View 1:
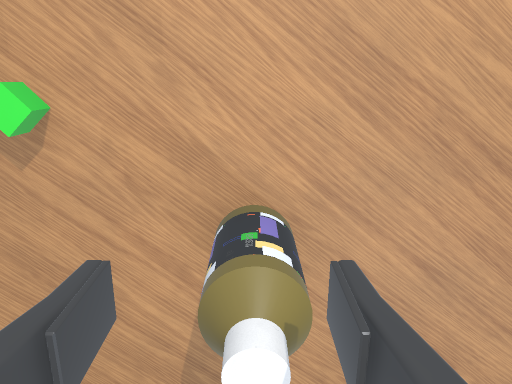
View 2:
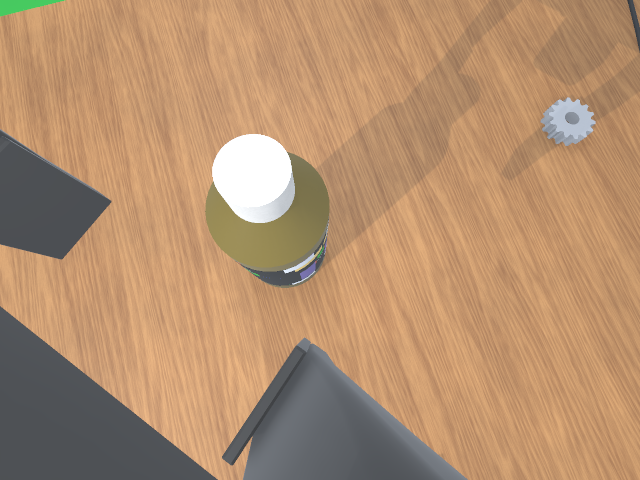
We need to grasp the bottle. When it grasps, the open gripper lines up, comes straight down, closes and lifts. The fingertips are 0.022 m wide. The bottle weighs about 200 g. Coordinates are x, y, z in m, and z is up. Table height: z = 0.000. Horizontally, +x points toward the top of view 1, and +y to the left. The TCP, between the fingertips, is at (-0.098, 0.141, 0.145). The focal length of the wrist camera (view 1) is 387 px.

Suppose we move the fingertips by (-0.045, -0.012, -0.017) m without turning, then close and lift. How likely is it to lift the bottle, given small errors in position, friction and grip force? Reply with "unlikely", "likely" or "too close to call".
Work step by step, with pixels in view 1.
Open fingertips: (169, 365) and (344, 365)
Their height above the table: 0.128 m
Way in: clear.
The fingers overlap it by 0.004 m from their tips.
Width at the pads: 0.027 m
Once gripped, the pads press on it head-on.
Weight: about 200 g
Center of mass: (254, 280), 0.002 m horizontally from the middle of where it's gripped
The pads can hold that.
Answer: likely

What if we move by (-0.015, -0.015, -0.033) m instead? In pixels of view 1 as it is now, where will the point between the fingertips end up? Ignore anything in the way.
(262, 280)

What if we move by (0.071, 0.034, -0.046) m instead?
(139, 69)

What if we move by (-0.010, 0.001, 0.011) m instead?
(215, 334)

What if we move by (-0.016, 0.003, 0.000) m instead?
(212, 331)

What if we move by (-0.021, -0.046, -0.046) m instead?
(328, 278)

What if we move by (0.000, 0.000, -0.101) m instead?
(234, 198)

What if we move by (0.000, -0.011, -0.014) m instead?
(253, 269)

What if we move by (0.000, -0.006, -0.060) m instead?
(243, 224)
